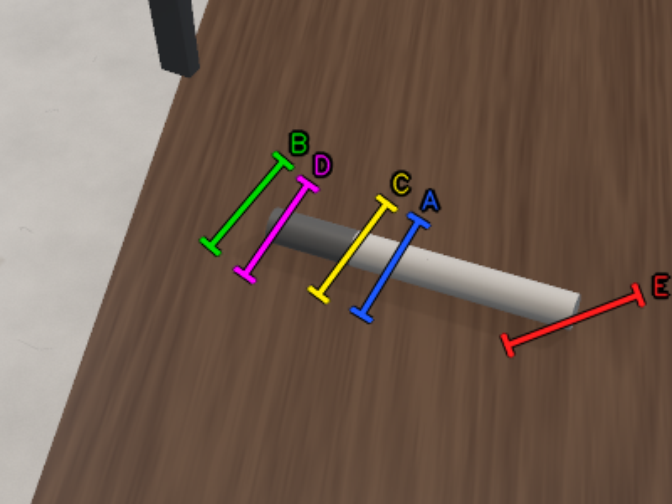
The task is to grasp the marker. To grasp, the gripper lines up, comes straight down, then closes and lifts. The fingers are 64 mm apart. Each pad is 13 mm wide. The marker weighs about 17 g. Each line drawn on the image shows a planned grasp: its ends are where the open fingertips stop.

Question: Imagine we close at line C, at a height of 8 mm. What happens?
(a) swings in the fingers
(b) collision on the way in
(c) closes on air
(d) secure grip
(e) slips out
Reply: d
